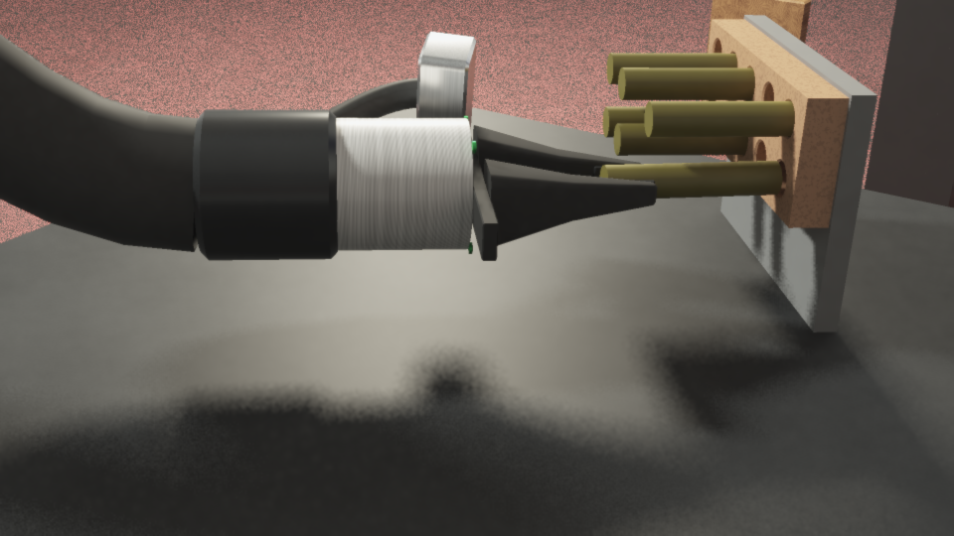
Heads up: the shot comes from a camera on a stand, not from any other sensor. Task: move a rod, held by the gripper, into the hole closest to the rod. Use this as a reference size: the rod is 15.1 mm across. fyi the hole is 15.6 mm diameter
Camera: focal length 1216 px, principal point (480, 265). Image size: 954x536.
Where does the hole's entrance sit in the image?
(779, 178)

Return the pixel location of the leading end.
(775, 177)

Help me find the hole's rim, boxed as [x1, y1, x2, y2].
[773, 160, 785, 196]

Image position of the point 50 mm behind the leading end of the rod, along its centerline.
(666, 180)

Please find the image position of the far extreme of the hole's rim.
(773, 178)

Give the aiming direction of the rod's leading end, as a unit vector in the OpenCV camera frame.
[0.99, -0.04, 0.16]

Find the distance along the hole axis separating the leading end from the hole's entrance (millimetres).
2 mm

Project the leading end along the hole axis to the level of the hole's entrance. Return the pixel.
(780, 177)

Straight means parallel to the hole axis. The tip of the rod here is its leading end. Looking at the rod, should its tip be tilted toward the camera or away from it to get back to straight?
toward

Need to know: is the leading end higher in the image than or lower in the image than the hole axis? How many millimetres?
0 mm

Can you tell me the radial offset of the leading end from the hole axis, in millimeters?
1 mm
